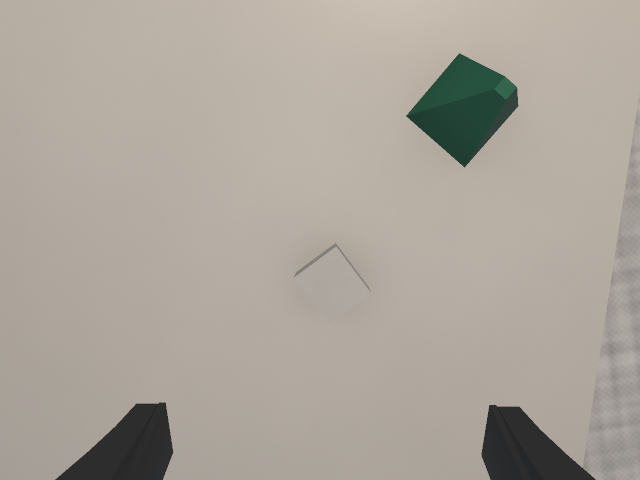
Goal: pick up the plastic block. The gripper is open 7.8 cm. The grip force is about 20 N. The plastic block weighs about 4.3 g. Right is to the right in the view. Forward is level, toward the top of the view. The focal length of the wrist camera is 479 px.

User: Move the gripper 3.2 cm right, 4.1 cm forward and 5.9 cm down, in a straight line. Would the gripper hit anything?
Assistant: No
